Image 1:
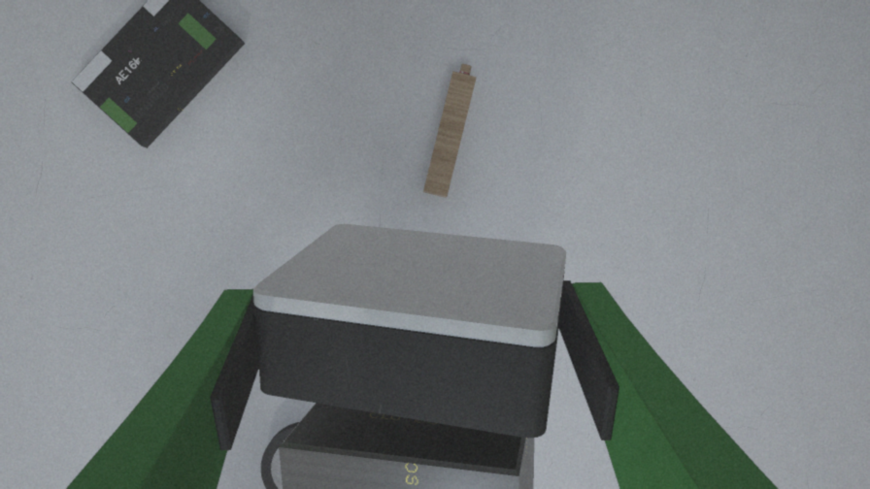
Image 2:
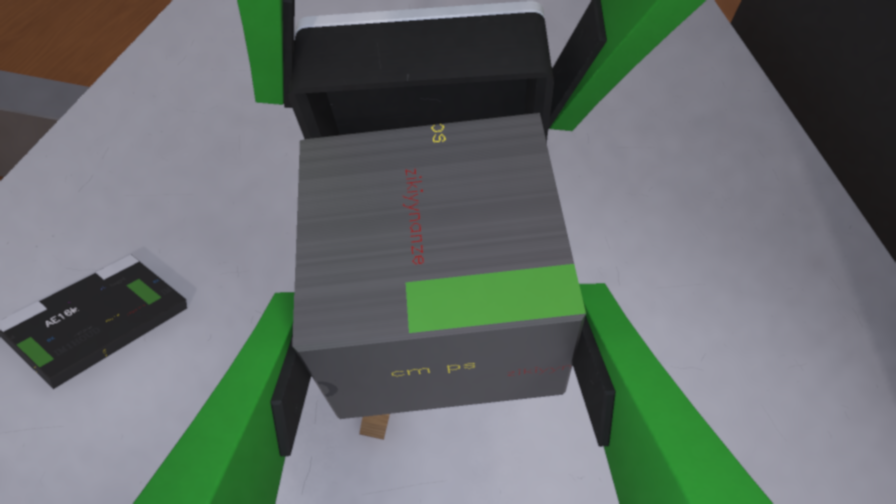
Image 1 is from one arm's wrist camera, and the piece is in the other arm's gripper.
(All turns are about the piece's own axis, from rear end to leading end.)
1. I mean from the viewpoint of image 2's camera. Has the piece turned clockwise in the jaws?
No
